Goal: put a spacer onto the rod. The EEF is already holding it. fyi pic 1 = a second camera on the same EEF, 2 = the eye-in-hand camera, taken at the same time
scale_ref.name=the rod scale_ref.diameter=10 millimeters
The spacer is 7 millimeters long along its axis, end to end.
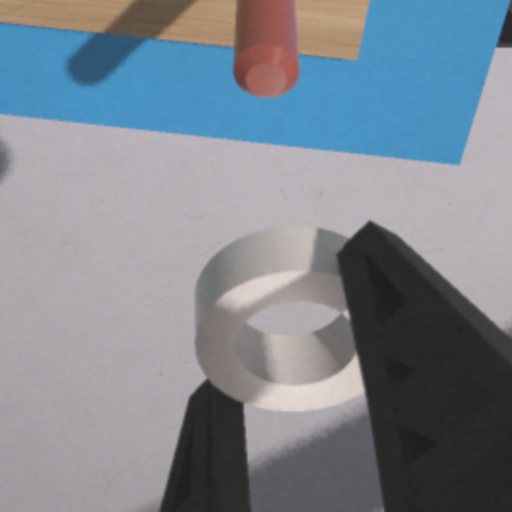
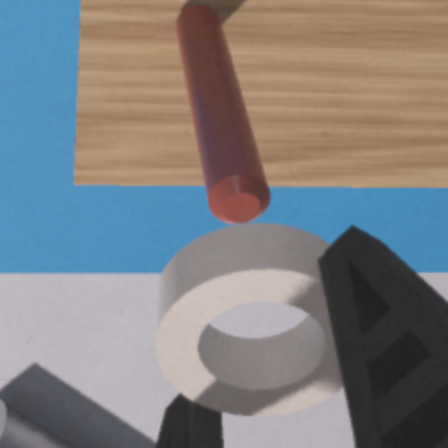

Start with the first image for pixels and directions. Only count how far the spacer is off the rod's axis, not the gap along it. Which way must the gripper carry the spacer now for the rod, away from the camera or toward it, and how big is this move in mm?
Toward the camera, 11.8 mm.
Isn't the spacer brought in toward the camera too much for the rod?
No
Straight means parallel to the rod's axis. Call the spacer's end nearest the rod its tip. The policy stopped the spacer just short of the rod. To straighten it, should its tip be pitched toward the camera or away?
Its tip should be pitched toward the camera.
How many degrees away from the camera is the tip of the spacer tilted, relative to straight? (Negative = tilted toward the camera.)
2°
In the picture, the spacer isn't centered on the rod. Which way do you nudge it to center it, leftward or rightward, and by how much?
Leftward, 2.7 mm
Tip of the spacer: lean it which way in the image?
Right
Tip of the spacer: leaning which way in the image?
Left
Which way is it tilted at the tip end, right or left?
left
